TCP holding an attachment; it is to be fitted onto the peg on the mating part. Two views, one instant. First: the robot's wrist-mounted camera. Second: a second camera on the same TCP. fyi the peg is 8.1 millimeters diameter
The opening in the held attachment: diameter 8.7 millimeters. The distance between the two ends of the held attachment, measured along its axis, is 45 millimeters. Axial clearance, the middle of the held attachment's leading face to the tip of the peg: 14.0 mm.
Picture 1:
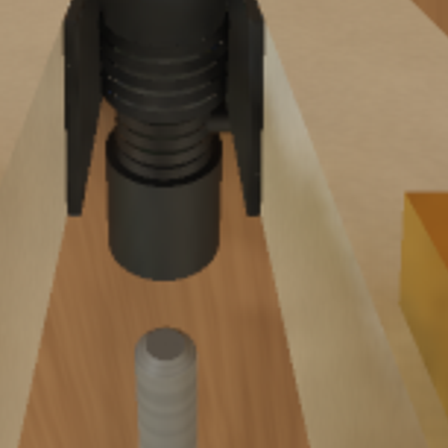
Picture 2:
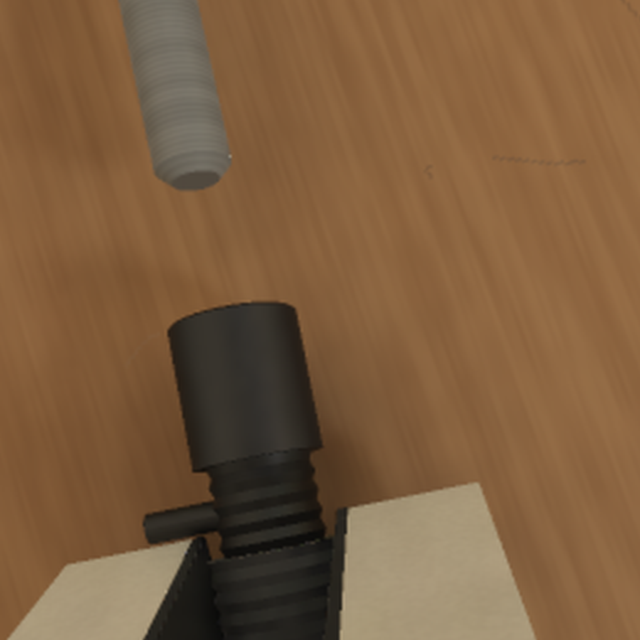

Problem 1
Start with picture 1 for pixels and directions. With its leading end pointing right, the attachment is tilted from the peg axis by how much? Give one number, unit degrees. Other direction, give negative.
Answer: -1
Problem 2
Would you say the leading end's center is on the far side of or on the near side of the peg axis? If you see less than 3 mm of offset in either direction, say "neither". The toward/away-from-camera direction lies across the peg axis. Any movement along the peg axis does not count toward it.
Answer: far side
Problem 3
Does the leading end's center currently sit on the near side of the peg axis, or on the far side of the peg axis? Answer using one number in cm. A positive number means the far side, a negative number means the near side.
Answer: 0.44
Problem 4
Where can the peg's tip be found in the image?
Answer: (165, 344)
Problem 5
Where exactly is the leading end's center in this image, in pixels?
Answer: (163, 240)
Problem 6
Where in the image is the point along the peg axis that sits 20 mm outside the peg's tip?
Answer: (161, 230)
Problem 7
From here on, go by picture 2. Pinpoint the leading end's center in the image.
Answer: (232, 319)
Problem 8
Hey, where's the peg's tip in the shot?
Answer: (196, 181)
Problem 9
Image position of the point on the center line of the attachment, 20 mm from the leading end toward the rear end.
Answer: (267, 504)
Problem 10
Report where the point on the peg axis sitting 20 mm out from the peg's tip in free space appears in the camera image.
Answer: (235, 368)
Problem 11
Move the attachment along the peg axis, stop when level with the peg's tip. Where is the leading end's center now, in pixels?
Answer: (205, 195)
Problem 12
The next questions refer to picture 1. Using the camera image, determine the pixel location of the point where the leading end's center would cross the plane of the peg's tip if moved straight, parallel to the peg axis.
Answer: (166, 317)
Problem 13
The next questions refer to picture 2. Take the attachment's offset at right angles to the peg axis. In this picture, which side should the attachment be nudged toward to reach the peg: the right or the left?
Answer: It should be nudged toward the left.
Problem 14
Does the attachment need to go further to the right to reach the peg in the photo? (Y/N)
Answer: N
